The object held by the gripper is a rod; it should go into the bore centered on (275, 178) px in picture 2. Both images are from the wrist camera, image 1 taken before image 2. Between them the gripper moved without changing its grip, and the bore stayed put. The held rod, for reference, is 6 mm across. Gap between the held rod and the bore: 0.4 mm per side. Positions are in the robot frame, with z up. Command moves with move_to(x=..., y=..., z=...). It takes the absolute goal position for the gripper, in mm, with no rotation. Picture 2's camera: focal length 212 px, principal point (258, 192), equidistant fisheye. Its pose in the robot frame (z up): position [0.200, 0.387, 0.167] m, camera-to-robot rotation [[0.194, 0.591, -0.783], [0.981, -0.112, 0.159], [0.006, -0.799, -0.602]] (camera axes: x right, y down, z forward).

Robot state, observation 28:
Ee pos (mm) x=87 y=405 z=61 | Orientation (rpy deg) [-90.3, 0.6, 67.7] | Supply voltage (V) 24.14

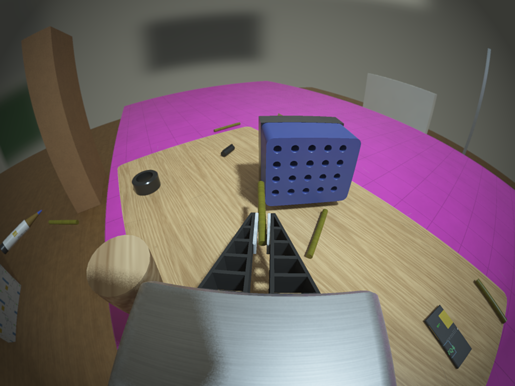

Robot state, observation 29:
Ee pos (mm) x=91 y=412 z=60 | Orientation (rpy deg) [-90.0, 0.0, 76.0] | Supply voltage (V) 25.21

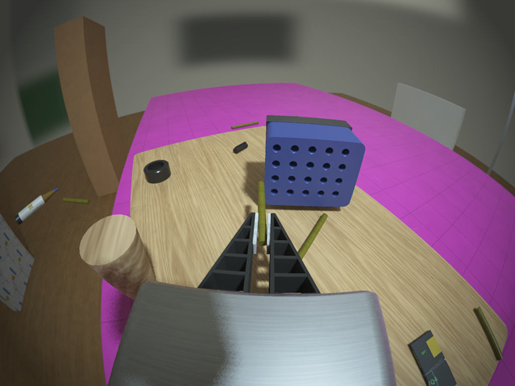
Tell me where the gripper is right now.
x=91 y=412 z=60
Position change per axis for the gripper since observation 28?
x=4 y=7 z=-1
